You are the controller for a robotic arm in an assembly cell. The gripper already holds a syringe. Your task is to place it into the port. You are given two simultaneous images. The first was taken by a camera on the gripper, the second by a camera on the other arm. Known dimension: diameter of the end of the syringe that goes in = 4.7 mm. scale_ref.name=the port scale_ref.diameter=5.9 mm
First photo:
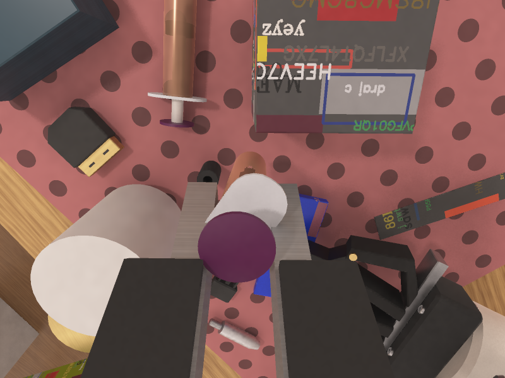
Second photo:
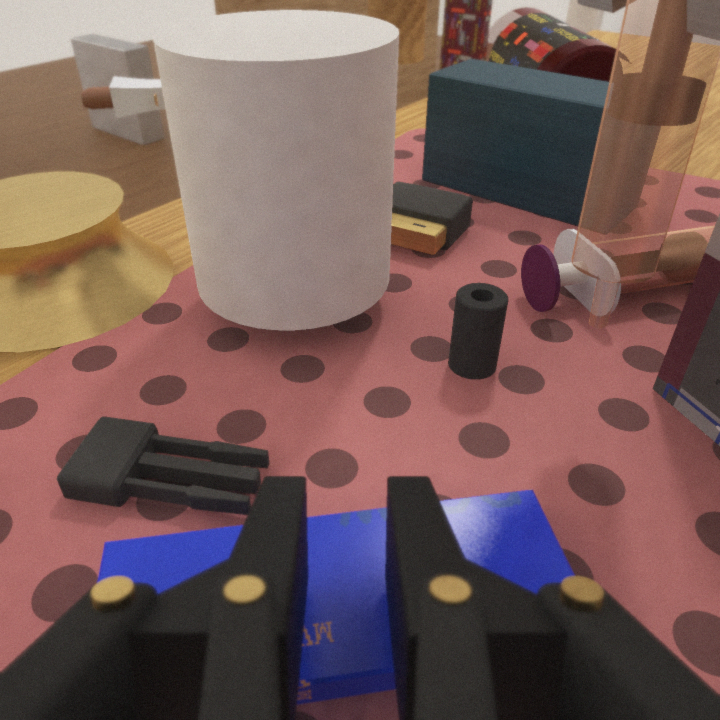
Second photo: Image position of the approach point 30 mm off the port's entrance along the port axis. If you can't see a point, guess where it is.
[499, 180]

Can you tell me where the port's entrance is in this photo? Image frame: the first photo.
[207, 180]

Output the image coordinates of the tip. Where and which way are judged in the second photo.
[597, 324]

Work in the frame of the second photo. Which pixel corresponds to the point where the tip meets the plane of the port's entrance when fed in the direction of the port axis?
[592, 340]

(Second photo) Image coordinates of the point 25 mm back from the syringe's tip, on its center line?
[624, 217]

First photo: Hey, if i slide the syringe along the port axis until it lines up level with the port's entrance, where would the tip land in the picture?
[250, 158]

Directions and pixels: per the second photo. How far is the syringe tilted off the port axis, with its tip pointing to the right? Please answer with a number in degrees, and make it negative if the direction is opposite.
1

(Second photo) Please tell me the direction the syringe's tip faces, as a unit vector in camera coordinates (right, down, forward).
[0.00, 0.83, 0.56]

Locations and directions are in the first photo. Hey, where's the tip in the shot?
[251, 160]

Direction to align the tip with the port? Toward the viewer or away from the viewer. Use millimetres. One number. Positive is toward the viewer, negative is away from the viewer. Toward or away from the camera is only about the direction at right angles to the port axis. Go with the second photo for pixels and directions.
-11

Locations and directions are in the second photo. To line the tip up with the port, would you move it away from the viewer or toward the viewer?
away

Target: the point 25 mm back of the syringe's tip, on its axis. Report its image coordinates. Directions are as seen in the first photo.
[249, 172]

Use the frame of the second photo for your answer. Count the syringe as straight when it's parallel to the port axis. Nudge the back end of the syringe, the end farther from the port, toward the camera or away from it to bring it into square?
Toward the camera

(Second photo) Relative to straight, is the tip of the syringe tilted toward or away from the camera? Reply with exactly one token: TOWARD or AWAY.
TOWARD

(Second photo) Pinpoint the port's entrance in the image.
[482, 295]
